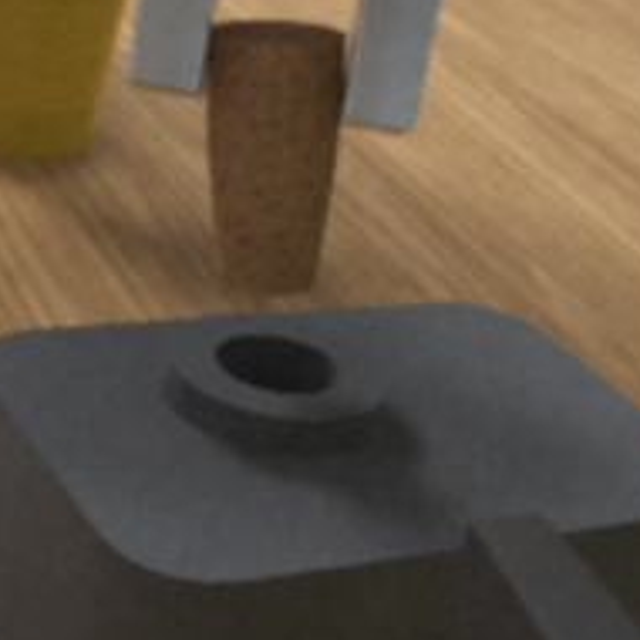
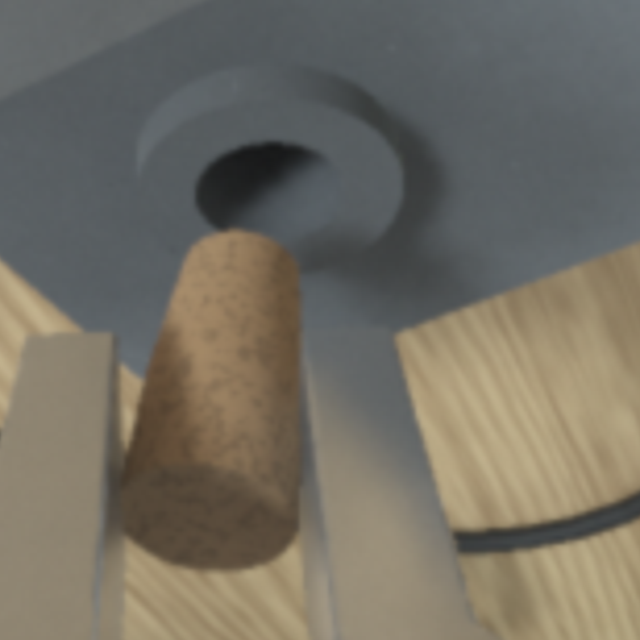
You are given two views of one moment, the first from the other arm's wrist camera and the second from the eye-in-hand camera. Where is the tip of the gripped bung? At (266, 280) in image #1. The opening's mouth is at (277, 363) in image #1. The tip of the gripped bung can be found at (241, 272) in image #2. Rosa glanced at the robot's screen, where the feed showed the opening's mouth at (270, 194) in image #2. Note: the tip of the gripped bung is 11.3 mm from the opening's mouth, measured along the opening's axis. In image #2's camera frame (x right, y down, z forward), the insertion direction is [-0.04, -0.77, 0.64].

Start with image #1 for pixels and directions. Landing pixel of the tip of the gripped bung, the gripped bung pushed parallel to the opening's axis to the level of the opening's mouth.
(251, 358)

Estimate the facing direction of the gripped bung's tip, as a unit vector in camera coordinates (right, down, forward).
[0.02, 0.92, 0.40]

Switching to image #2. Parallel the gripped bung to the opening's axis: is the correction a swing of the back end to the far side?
Yes

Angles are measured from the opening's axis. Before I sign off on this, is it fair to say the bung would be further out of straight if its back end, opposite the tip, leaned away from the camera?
No

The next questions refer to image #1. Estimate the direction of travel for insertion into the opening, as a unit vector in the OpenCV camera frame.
[-0.09, 0.86, 0.50]

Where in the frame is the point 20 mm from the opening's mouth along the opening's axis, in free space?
(305, 222)

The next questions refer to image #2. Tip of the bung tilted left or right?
Right

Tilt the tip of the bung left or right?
Left

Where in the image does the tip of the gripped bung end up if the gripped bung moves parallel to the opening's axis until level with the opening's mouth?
(238, 194)

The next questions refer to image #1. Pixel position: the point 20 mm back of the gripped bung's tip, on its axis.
(273, 128)

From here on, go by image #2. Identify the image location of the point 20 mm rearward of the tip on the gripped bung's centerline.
(220, 418)

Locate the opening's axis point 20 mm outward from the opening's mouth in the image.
(277, 337)

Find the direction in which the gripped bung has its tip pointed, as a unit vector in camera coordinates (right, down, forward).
[0.09, -0.71, 0.70]

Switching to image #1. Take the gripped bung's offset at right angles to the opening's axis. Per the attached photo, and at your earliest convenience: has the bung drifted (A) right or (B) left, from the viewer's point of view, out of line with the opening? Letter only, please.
B

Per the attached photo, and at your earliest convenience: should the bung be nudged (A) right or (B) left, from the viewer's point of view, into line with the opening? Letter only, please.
A
